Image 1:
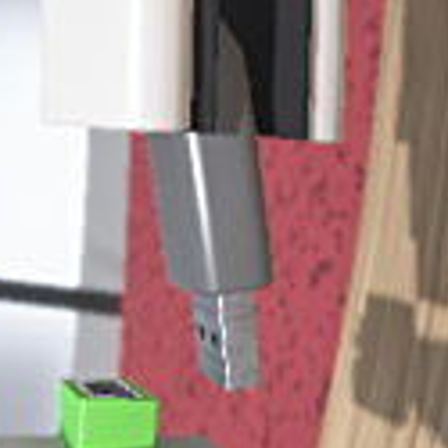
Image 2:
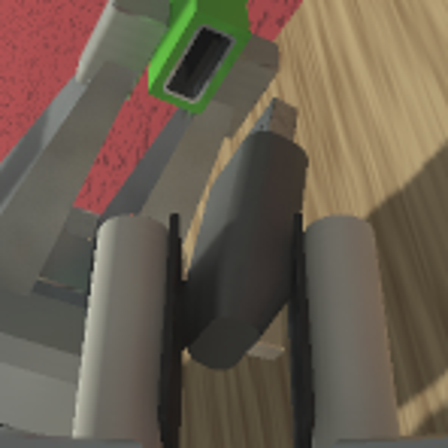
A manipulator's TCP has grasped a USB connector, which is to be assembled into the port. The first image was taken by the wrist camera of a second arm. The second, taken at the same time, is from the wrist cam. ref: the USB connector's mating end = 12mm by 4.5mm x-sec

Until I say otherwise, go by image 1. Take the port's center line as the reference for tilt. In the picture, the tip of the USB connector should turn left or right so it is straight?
left

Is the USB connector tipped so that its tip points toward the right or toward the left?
Its tip points toward the right.

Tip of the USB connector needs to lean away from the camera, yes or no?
No

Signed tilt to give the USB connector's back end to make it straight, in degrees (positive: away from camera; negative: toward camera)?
+7°

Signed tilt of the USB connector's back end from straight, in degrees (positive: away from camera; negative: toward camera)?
-7°

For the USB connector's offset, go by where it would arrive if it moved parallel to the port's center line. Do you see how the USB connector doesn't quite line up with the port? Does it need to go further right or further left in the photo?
It needs to go further left.

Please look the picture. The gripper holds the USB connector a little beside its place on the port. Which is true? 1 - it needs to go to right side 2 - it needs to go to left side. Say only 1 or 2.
2
